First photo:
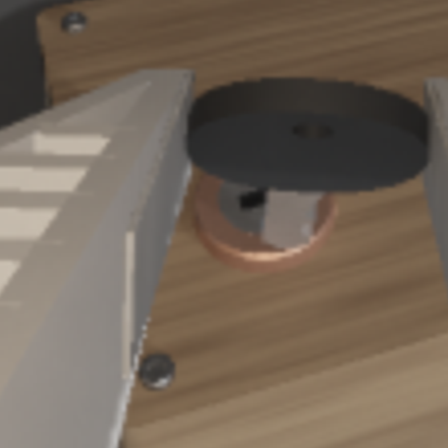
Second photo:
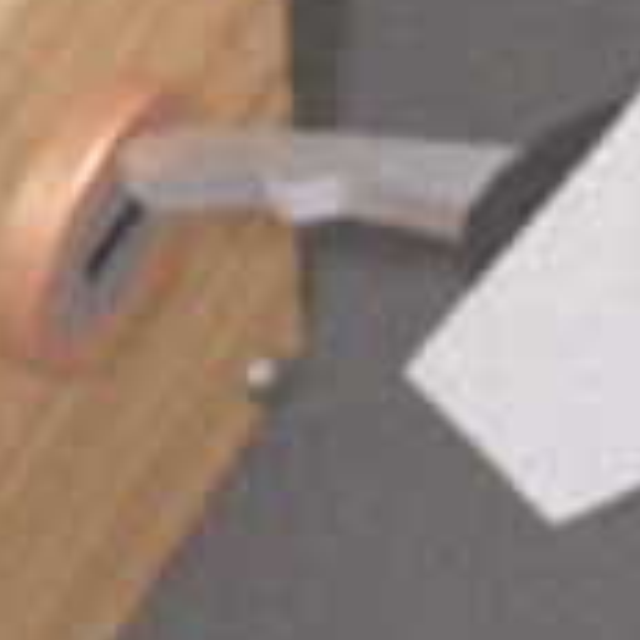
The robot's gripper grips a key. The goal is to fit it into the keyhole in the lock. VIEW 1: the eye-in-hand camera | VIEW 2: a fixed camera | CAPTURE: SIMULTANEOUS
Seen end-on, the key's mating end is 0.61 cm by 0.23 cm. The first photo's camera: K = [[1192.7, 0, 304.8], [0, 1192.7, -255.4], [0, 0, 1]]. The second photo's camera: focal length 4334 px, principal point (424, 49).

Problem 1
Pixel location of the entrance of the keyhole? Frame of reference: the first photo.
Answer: (264, 196)
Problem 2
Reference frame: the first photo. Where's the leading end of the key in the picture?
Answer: (286, 239)
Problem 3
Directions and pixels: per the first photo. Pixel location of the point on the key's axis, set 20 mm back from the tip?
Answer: (296, 190)
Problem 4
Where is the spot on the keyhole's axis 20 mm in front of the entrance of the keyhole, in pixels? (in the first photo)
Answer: (262, 81)
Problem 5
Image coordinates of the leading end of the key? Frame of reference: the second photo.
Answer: (133, 165)
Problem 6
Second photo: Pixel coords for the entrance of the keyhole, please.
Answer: (116, 233)
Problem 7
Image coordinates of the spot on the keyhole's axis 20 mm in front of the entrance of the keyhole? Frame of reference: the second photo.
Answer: (423, 376)
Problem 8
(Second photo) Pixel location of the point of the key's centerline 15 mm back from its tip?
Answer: (354, 183)
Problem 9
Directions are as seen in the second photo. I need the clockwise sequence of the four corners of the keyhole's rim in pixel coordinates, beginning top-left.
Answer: (145, 177), (148, 204), (88, 290), (84, 263)
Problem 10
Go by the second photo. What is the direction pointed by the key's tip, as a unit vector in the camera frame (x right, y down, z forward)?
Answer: [-0.83, -0.05, 0.56]
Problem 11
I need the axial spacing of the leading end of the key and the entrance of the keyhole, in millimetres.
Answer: 1.9
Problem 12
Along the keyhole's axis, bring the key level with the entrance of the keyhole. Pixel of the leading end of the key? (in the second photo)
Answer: (104, 151)
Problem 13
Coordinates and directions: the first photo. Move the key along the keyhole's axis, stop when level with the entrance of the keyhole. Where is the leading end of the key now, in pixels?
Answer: (286, 249)
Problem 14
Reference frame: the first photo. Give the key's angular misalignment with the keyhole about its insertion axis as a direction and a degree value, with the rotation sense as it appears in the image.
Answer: clockwise 20 deg
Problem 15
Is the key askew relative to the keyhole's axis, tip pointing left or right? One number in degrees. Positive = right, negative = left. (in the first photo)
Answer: -3
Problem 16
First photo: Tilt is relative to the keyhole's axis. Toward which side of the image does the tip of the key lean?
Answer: Left
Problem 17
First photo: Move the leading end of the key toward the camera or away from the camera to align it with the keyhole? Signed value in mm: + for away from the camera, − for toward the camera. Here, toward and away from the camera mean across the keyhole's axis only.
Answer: +8.3
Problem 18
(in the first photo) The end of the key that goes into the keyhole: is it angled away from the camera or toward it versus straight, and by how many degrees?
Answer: Away from the camera, 25°
